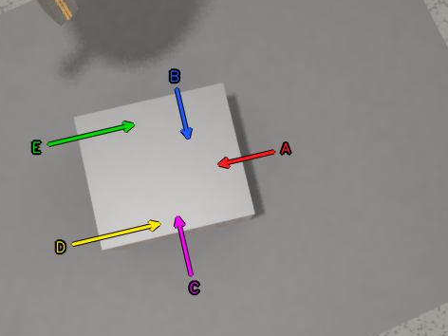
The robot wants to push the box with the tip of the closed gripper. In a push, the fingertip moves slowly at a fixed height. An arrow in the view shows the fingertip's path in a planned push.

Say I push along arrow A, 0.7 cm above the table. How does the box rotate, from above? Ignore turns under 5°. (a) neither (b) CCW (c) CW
a
